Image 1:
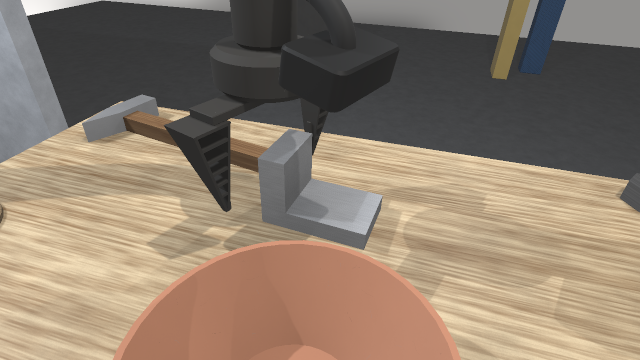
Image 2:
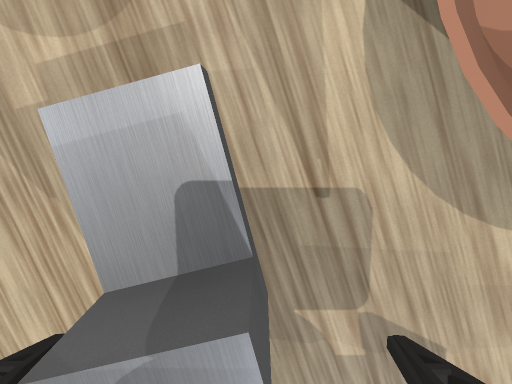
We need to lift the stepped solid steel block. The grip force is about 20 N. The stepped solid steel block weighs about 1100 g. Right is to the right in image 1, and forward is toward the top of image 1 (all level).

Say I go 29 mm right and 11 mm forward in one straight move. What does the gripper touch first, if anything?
Nothing
